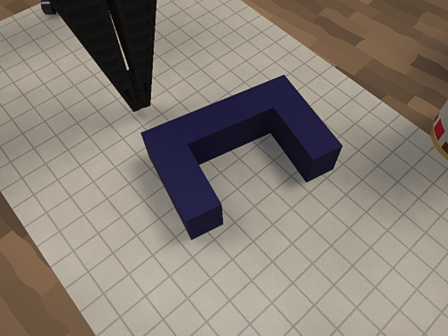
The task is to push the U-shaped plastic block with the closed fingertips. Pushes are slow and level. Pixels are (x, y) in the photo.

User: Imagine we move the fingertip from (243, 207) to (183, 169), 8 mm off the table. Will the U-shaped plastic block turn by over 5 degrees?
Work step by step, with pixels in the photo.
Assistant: In the photo, it goes mostly left.
The center of mass is at (235, 143). Projected to the push's height, it's at (235, 148).
The push's line passes below the center of mass.
Pushing left, below the center of mass, turns it clockwise.
Answer: Yes
